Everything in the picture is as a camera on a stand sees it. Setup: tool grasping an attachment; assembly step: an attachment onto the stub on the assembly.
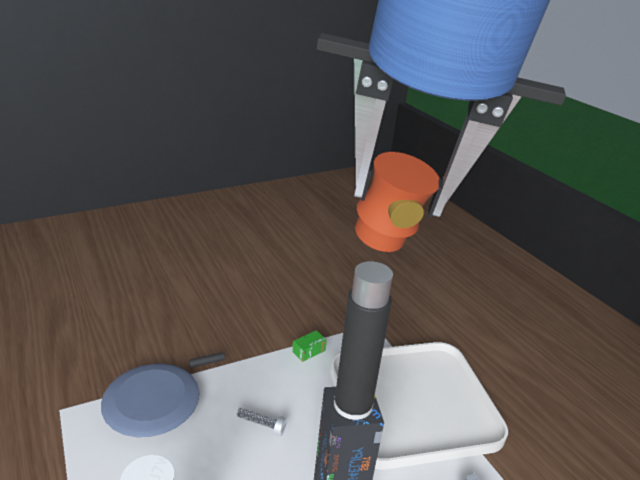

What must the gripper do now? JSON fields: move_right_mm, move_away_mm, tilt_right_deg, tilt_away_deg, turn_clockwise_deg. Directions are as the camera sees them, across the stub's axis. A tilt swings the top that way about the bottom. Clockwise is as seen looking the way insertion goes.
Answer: {"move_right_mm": 0.1, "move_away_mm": 3.5, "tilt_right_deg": -12, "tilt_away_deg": 8, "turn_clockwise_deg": 0}
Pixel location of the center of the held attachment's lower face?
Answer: [379, 234]
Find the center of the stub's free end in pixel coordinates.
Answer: [373, 272]
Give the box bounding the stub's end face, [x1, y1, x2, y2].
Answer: [355, 261, 392, 283]
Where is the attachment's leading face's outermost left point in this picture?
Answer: [355, 226]
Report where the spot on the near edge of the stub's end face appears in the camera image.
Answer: [372, 283]
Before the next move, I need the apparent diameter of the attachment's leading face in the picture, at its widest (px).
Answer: 51 px
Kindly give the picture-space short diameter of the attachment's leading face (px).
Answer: 31 px
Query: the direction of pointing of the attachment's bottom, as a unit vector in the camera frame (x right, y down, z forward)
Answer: [-0.25, 0.72, 0.64]
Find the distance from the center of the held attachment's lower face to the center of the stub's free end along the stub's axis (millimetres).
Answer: 31.9 mm
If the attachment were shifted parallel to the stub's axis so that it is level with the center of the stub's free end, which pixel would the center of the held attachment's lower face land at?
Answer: [373, 275]
